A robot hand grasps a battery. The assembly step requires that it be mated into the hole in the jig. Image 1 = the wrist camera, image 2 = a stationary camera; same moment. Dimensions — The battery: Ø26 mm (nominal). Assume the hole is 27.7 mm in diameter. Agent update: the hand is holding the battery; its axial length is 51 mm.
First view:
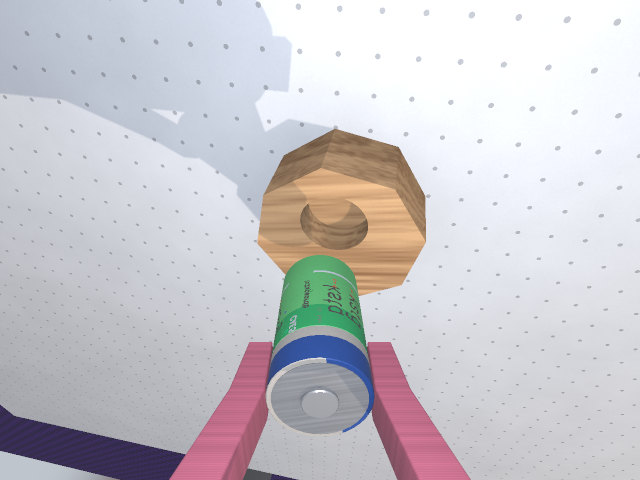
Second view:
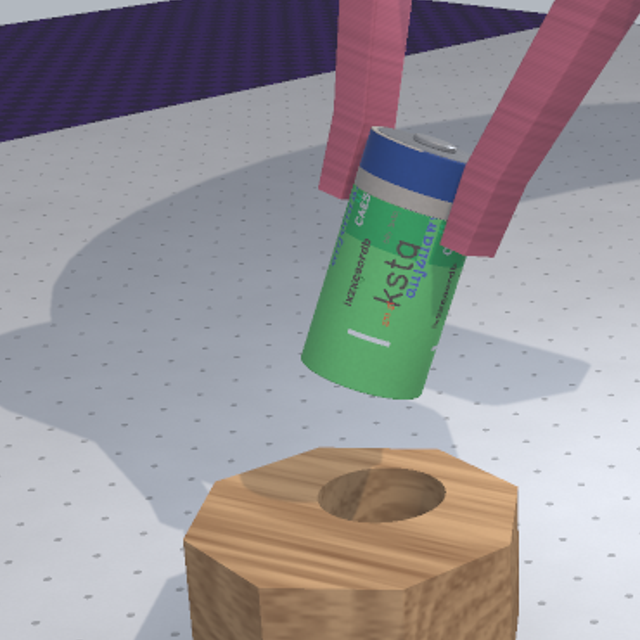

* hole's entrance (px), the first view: (333, 224)
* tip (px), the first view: (319, 286)
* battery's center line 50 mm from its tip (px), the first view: (319, 400)
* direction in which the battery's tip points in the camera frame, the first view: [0.00, -0.43, 0.90]
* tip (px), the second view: (361, 376)
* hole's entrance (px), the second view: (381, 494)
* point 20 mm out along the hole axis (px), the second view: (378, 408)
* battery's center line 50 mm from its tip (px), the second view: (434, 146)
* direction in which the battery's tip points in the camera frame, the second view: [-0.32, 0.92, 0.22]
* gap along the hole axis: 0.0289 m
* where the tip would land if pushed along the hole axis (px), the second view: (367, 502)
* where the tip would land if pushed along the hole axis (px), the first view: (333, 233)

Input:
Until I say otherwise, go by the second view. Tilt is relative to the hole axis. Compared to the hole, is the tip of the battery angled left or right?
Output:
Left.

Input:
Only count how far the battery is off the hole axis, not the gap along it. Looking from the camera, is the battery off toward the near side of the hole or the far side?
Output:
Near side

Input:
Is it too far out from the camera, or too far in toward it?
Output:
Too far in toward the camera, 3.5 mm.

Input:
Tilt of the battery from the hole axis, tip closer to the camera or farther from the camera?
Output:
closer

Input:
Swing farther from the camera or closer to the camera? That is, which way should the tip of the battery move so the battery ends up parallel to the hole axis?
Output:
farther

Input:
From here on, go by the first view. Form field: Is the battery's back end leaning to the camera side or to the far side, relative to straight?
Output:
The back end leans 19° to the camera side.

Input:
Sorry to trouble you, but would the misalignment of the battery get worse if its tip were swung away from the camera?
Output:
Yes
